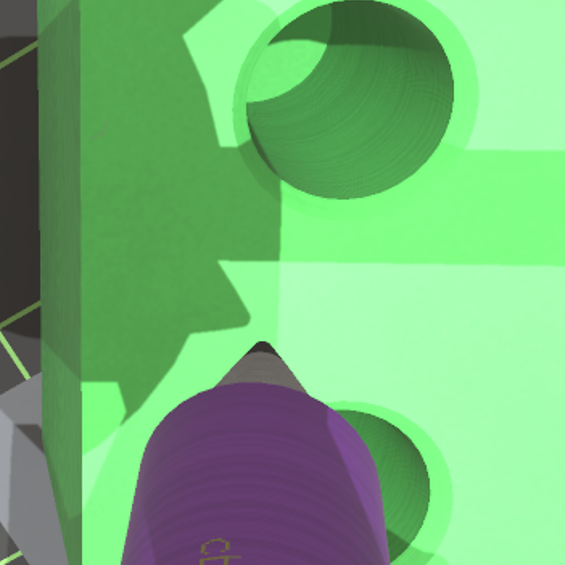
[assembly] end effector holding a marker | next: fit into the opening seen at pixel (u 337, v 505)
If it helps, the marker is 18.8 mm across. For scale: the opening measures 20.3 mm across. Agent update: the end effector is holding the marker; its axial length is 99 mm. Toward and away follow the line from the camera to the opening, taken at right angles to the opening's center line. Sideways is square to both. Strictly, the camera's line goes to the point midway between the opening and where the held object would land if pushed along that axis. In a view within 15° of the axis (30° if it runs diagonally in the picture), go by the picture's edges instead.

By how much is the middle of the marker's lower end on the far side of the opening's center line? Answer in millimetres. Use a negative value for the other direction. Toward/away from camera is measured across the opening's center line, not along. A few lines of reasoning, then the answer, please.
Leading end at (262, 349), opening at (337, 505)
Gap along the axis ≈ 5.3 mm
Pushed straight in, it lands at (250, 329)
Its miss has a component of 197.2 px nearer to the camera
Scale that way ≈ 8.88 px/mm
Offset = 197.2 / 8.88 = 22.2 mm
Answer: -22.2

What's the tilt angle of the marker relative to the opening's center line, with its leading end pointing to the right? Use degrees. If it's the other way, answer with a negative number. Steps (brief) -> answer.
Leading end at (262, 349)
30 mm back along its center line: (257, 497)
If it were straight, that would be at (354, 499)
The difference has a component of 82.9 px to the left
At about 12.78 px/mm, that's 82.9 / 12.78 = 6.5 mm
Its tail end leans asin(6.5 / 30) = 13° that way, so its leading end points to the right
Answer: 13

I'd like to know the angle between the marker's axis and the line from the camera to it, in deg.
23
